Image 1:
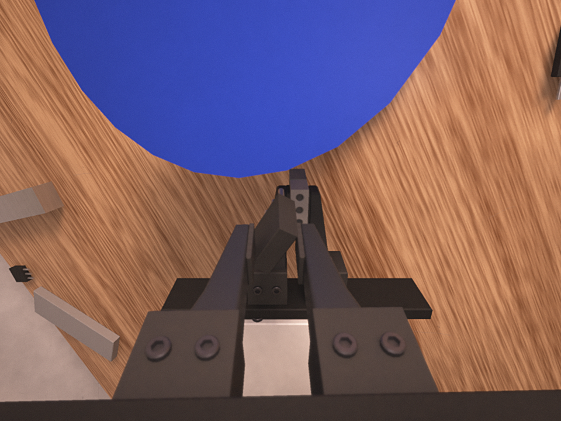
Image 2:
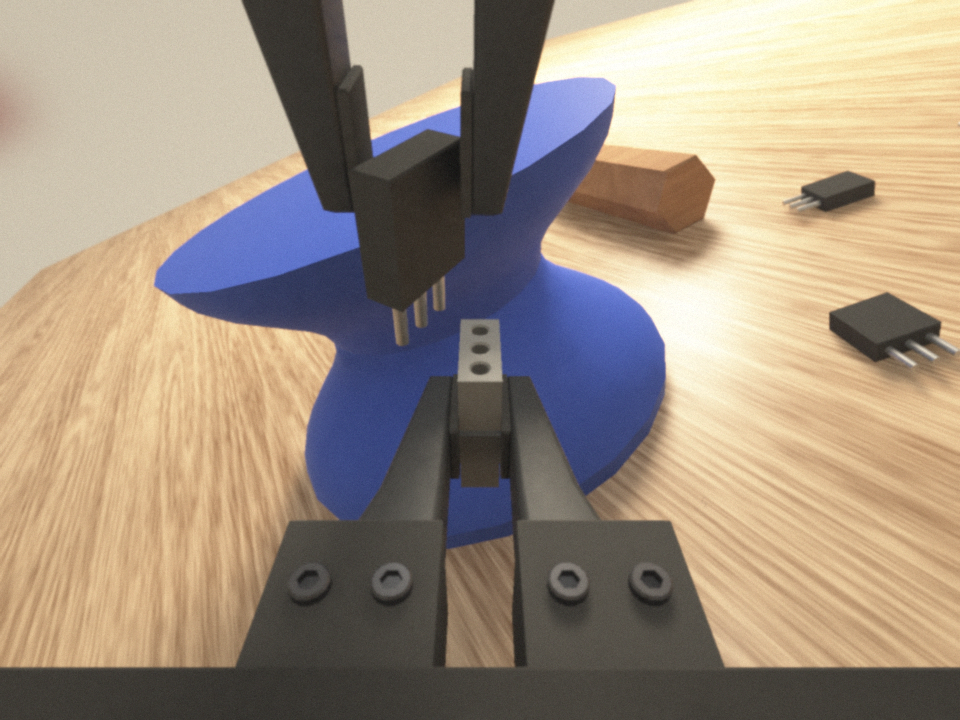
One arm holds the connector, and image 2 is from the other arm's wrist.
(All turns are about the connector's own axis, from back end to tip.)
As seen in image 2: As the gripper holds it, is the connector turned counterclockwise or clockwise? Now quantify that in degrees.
clockwise, 30°
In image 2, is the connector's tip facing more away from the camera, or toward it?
away
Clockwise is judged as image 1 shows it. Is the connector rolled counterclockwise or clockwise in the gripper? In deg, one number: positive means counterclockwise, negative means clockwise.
-30
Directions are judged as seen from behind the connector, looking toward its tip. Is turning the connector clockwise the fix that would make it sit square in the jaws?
no
